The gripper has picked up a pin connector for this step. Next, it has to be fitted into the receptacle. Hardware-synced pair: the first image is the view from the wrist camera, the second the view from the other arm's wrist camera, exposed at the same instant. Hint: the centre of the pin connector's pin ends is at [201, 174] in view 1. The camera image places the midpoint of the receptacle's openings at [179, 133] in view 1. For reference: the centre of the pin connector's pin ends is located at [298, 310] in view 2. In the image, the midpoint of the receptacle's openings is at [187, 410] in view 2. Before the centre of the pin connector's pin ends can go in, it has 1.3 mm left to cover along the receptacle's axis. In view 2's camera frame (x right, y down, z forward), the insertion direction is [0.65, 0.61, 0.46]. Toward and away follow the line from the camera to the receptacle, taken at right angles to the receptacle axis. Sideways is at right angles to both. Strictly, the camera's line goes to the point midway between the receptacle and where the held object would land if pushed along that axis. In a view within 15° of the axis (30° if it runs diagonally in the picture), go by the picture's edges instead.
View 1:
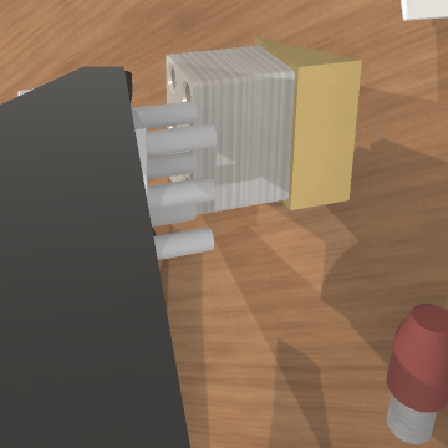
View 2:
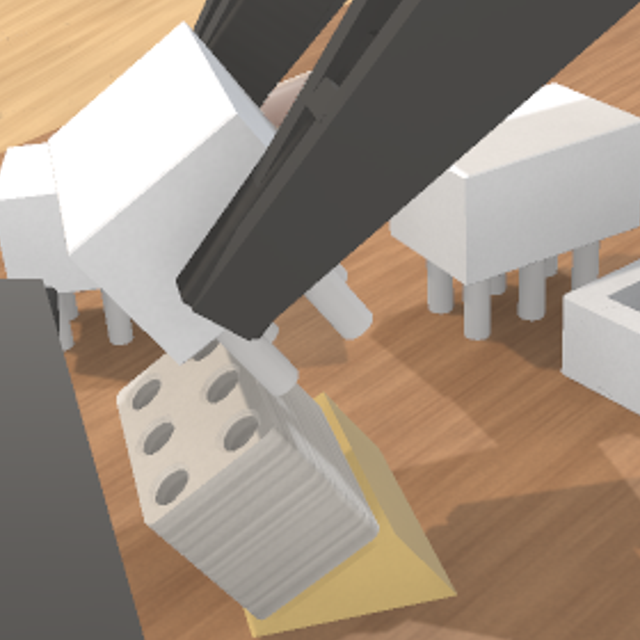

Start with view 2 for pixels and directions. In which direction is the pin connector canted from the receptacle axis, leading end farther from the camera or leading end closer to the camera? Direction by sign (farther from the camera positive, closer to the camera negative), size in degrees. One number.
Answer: 0
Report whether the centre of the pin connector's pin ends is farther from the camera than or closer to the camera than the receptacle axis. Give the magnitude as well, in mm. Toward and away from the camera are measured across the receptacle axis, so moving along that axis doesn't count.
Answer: 4.4 mm closer
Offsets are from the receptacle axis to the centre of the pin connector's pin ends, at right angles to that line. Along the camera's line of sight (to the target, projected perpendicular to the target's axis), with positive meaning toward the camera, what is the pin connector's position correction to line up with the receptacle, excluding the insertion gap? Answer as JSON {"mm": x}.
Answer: {"mm": -4.4}
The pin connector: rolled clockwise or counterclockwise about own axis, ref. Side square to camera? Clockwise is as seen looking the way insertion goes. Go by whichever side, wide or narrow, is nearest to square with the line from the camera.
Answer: clockwise
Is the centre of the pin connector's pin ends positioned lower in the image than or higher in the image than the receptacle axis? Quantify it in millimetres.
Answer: 20.7 mm higher
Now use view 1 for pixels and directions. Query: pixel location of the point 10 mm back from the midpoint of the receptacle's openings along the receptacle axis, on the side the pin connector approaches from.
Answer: [138, 138]
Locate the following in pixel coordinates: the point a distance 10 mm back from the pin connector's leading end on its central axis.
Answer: [156, 181]
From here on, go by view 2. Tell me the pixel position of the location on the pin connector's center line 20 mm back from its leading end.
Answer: [208, 212]
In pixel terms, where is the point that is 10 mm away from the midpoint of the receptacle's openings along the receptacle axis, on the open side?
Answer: [141, 367]
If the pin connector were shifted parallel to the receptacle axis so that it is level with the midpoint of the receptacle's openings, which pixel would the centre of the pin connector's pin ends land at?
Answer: [304, 316]
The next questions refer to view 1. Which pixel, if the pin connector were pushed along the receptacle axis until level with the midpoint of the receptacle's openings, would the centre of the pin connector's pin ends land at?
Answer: [207, 173]
